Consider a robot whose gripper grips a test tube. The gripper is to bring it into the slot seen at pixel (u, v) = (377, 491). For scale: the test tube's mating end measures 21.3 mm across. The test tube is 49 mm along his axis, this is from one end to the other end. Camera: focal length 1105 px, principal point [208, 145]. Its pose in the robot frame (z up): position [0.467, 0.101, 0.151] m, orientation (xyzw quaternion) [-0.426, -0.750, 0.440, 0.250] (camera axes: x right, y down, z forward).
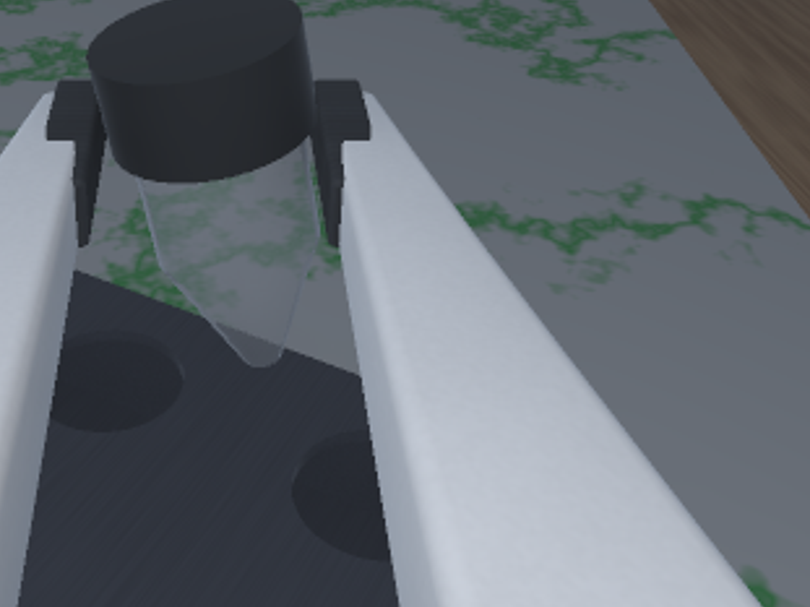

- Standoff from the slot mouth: 12.6 mm
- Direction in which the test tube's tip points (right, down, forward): [0.19, 0.86, 0.48]
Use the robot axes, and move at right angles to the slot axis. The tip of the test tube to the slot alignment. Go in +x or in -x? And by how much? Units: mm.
+x, 3.3 mm
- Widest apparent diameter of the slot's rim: 175 px
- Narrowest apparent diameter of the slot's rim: 128 px
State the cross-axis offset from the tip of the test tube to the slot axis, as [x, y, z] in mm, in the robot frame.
[3.3, 19.4, 0.0]
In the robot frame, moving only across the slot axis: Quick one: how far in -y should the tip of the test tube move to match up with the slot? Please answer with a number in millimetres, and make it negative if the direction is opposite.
-19.4
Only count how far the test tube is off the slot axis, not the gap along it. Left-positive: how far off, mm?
16.6 mm
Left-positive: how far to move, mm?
-16.6 mm
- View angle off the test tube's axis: 50°
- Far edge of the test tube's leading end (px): [264, 341]
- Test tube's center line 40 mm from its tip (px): [207, 98]
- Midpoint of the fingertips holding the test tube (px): [208, 108]
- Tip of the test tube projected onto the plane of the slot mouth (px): [260, 422]
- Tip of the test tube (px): [262, 354]
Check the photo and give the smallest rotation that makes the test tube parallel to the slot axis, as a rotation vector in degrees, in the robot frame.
[-9, -6, 0]
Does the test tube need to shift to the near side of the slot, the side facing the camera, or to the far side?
near
